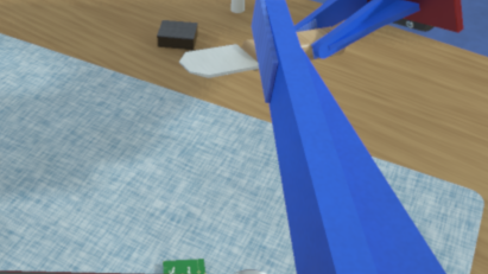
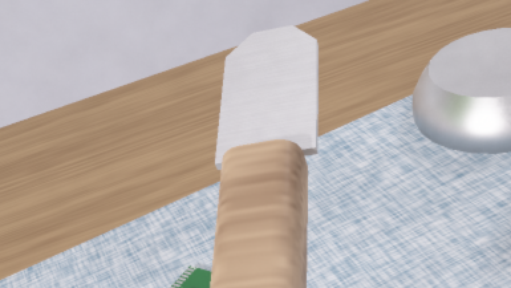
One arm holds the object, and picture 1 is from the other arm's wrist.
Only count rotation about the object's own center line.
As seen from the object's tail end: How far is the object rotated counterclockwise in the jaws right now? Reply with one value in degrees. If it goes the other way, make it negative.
15.5
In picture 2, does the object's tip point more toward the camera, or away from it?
away
